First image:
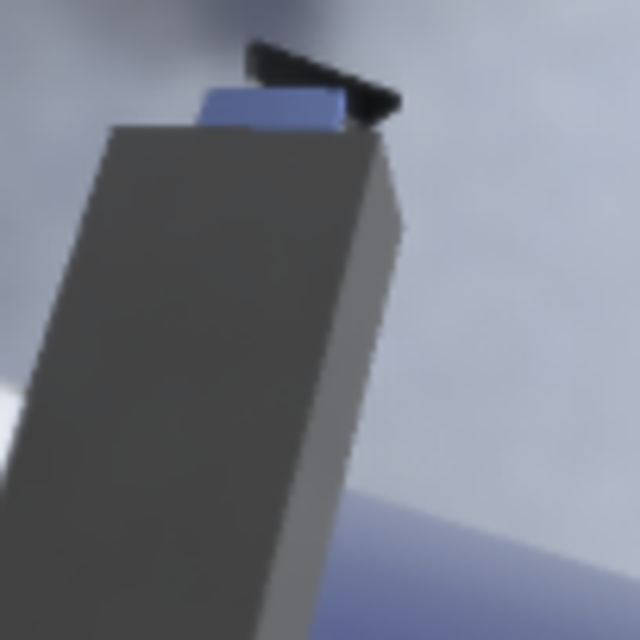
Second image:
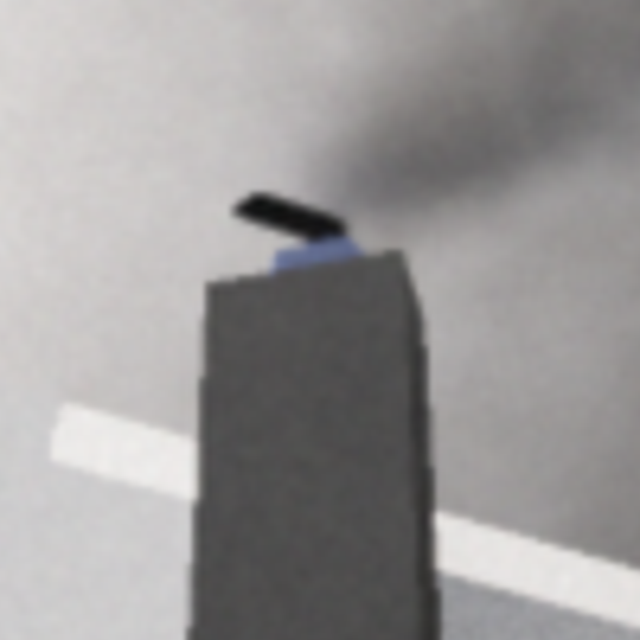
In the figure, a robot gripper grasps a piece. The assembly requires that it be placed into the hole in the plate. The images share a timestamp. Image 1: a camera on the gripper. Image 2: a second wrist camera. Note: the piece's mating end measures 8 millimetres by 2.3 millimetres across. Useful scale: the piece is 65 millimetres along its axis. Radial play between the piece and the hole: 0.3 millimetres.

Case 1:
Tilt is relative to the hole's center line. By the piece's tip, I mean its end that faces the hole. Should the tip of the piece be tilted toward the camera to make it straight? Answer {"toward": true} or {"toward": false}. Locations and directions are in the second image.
{"toward": true}
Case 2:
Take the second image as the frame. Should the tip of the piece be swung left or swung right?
It should be swung right.
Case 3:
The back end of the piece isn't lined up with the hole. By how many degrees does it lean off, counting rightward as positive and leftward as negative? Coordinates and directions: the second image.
+6°
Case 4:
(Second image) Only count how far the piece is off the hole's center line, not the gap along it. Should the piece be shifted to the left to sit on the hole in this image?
Yes
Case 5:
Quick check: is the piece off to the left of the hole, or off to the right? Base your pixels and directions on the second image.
It's off to the right.
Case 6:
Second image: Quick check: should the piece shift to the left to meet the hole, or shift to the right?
It should shift to the left.
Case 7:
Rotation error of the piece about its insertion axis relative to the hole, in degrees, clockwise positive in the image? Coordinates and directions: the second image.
-32
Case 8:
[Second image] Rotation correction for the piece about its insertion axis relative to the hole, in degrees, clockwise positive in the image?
+32
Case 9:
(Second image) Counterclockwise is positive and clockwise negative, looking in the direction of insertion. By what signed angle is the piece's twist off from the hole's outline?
+32°
